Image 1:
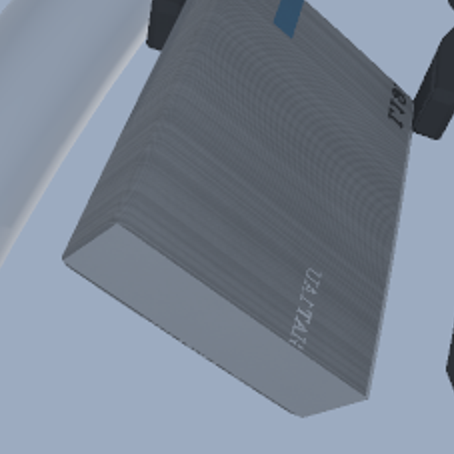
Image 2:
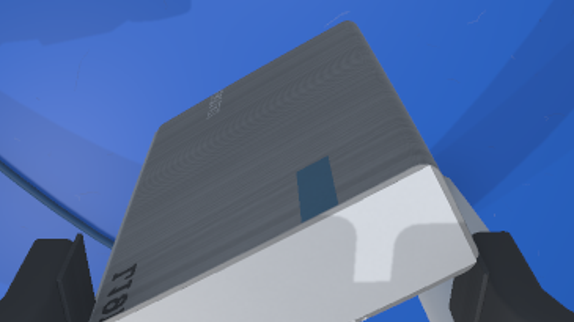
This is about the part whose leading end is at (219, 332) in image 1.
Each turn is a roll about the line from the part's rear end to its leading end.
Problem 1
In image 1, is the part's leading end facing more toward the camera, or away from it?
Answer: toward
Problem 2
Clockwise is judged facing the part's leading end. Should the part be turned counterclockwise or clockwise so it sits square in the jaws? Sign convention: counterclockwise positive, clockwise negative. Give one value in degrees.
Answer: 30
